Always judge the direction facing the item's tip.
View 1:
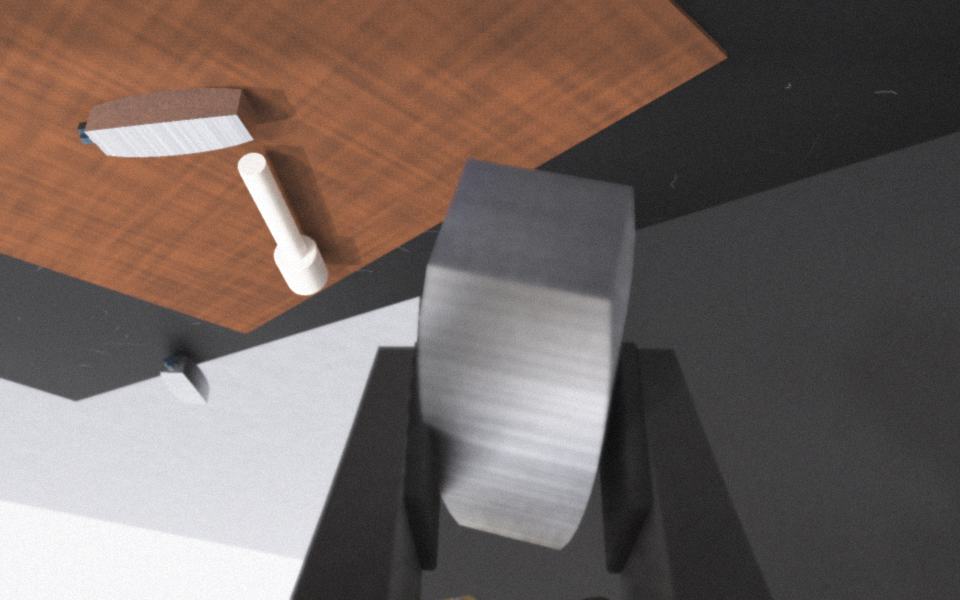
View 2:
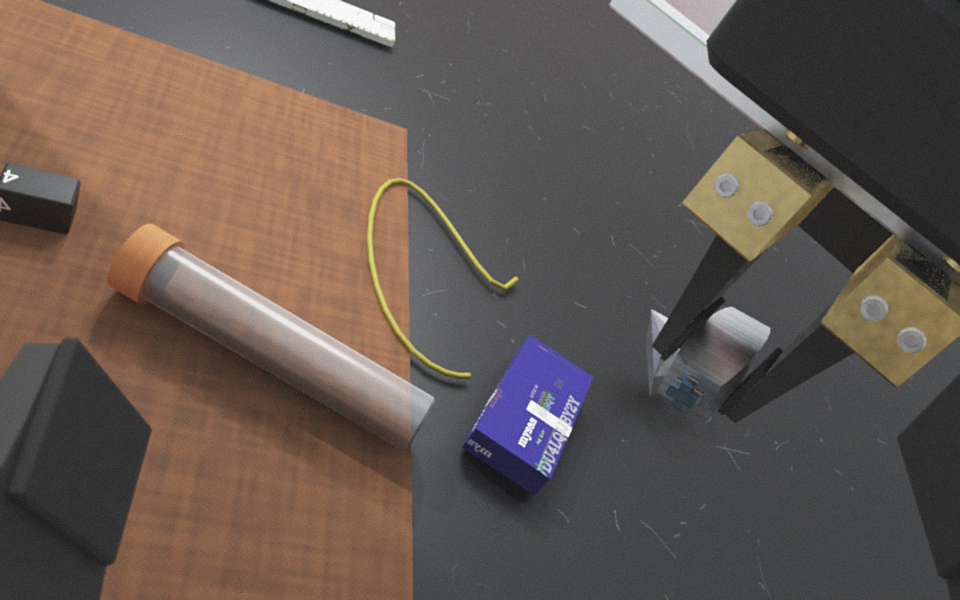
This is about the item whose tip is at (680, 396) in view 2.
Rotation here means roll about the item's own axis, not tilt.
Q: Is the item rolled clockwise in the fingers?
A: No

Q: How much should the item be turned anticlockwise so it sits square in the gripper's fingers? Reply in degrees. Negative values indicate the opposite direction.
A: -13
